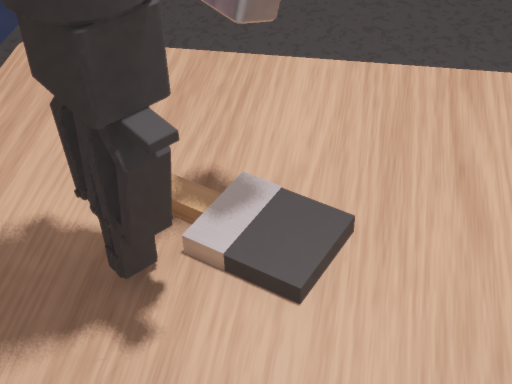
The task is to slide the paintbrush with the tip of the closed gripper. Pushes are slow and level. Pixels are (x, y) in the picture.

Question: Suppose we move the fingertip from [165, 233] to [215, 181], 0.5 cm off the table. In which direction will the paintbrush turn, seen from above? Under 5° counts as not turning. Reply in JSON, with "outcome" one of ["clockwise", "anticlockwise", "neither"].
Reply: {"outcome": "clockwise"}

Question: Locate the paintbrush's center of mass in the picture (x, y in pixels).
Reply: [223, 214]
